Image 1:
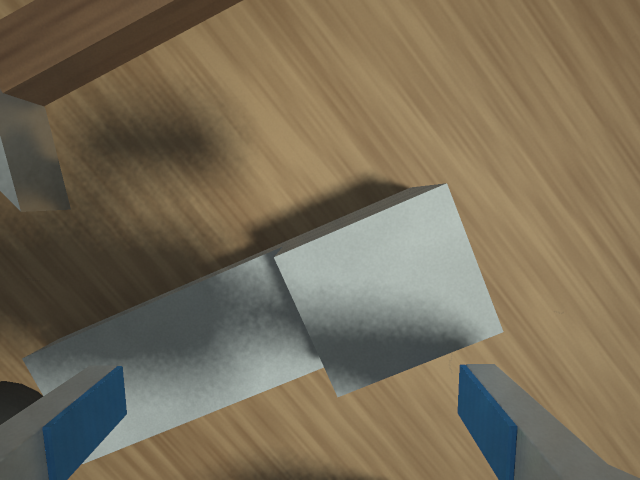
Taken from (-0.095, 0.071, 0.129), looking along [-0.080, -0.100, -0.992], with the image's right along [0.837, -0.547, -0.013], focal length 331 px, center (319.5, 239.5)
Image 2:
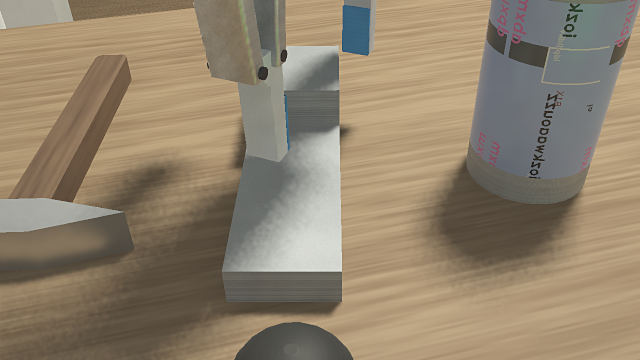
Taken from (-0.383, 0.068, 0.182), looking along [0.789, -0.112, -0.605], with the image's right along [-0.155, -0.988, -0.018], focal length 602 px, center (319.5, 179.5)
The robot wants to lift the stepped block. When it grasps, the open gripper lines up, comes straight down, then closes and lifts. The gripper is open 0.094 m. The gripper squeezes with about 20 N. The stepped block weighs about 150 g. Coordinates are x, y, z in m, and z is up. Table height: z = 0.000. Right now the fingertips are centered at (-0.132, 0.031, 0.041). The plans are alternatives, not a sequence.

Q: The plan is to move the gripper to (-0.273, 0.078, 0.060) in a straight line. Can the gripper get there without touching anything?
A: Yes.

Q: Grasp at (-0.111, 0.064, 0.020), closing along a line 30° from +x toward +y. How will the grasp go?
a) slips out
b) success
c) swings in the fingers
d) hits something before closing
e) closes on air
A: a

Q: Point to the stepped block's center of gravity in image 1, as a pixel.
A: (281, 314)

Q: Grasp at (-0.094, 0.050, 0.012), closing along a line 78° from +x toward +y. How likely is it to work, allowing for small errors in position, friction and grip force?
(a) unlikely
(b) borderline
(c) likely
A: c

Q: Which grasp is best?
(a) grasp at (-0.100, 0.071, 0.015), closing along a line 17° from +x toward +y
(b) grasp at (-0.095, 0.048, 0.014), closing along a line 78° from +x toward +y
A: (b)

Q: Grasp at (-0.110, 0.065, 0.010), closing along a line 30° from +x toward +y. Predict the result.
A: A finger hits the stepped block on the way in.

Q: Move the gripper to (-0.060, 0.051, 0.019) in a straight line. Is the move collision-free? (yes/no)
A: no

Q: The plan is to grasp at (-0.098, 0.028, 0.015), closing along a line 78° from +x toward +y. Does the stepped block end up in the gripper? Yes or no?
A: Yes

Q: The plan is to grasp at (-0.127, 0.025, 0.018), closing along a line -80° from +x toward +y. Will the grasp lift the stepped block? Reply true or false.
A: false

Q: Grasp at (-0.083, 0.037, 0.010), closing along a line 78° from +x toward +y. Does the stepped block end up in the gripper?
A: Yes.

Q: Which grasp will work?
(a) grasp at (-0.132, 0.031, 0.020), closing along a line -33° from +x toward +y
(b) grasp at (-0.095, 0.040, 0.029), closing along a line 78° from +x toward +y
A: (b)

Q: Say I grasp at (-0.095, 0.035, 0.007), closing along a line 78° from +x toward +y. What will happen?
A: It's held firmly, and lifts cleanly.
